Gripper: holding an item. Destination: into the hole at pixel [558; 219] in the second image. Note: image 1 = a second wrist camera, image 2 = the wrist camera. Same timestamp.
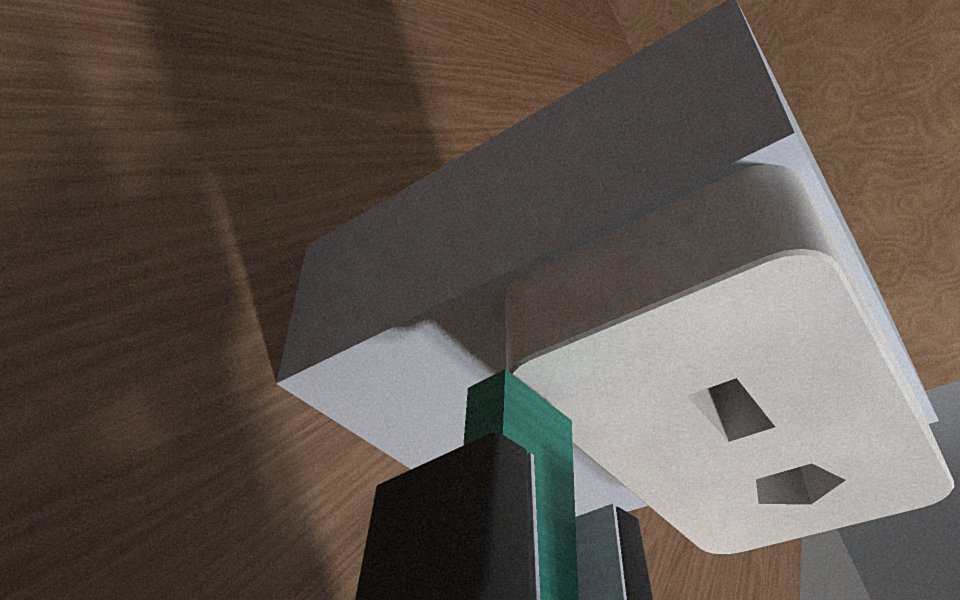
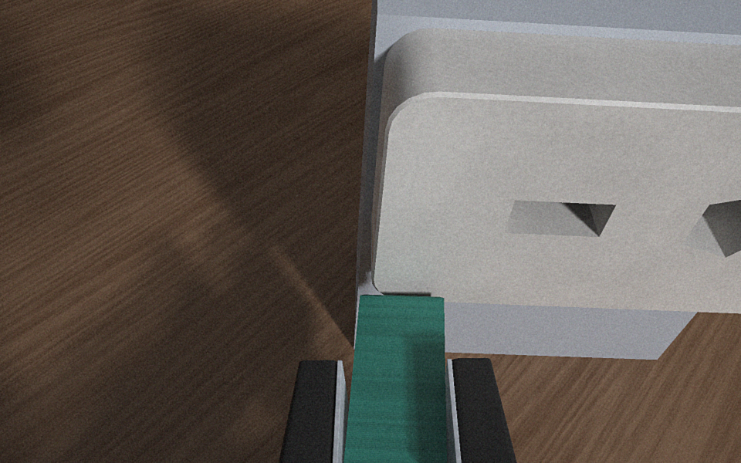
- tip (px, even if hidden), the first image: (520, 400)
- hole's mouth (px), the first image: (732, 411)
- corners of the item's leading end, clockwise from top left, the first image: (475, 384), (504, 369), (564, 415), (535, 428)
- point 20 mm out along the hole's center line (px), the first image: (760, 523)
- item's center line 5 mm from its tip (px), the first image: (520, 426)
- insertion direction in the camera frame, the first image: [0.01, -0.75, 0.66]
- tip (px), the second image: (401, 304)
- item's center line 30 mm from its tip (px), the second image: (396, 447)
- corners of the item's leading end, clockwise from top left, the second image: (364, 294), (439, 296), (438, 313), (365, 311)
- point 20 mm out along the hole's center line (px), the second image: (584, 313)
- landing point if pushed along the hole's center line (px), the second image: (401, 297)
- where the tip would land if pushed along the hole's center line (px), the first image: (520, 391)
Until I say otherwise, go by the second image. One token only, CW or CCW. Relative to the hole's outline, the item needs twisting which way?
CW
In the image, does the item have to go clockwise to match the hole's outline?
Yes.
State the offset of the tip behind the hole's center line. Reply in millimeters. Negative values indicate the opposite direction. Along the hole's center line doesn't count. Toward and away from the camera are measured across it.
18
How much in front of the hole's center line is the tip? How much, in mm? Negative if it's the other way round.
-18
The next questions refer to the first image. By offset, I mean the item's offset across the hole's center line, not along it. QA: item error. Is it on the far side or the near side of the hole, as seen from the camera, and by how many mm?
Near side, 13 mm
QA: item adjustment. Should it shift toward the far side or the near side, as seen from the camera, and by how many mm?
Far side, 13 mm
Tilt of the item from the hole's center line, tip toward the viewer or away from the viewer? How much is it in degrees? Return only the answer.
away, 3°
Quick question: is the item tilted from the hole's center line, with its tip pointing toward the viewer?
no
